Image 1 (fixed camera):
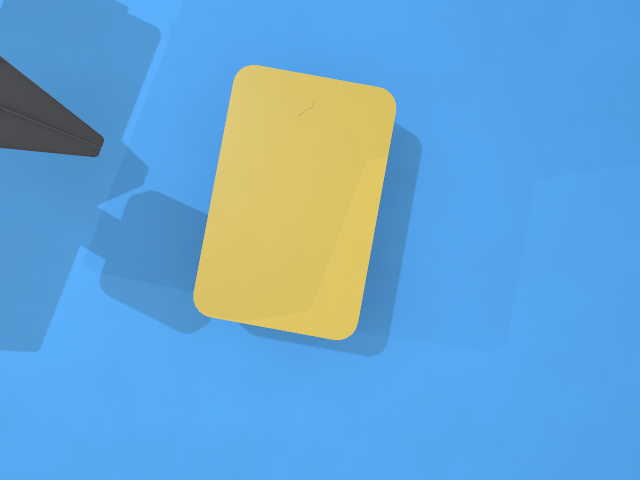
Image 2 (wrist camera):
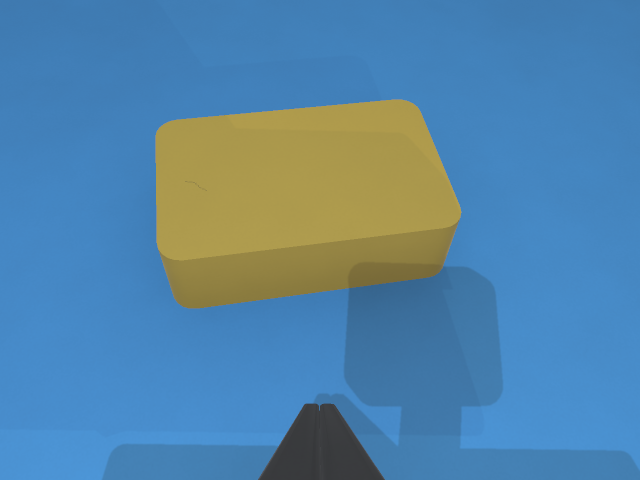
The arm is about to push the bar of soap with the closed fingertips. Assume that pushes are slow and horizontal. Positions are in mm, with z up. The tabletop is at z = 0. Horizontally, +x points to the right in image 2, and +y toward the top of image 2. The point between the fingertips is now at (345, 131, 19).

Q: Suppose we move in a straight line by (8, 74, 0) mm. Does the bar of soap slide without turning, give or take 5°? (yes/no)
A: no

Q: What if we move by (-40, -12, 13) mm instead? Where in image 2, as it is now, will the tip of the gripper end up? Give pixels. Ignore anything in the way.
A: (141, 444)

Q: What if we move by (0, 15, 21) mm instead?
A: (321, 320)

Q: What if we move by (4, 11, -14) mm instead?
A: (331, 393)

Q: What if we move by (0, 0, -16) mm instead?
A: (317, 434)

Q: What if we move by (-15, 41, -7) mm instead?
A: (268, 291)
